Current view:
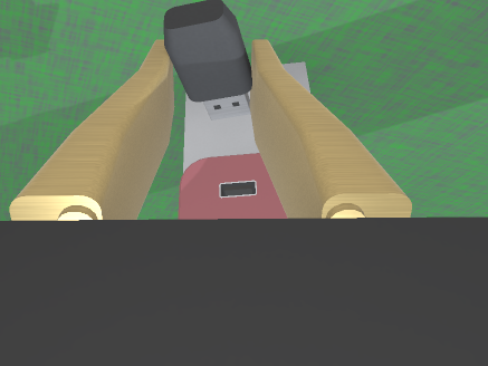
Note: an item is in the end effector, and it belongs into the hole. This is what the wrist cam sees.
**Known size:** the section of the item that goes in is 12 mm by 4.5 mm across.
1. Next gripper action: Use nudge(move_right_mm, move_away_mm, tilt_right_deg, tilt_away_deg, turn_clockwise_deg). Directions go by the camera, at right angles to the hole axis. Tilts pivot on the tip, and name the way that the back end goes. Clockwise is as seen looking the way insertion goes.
nudge(-2.9, -2.9, 6, -3, 0)
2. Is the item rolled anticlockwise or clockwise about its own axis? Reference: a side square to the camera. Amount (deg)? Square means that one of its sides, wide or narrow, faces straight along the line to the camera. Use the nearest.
15° clockwise
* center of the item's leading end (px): (231, 111)
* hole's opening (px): (237, 189)
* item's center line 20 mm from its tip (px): (213, 65)
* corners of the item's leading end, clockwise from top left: (211, 108), (251, 102), (251, 114), (211, 121)
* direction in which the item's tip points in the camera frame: [0.25, 0.67, 0.70]
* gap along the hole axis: 41 mm
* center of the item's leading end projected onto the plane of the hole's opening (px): (244, 179)
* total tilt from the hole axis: 7°
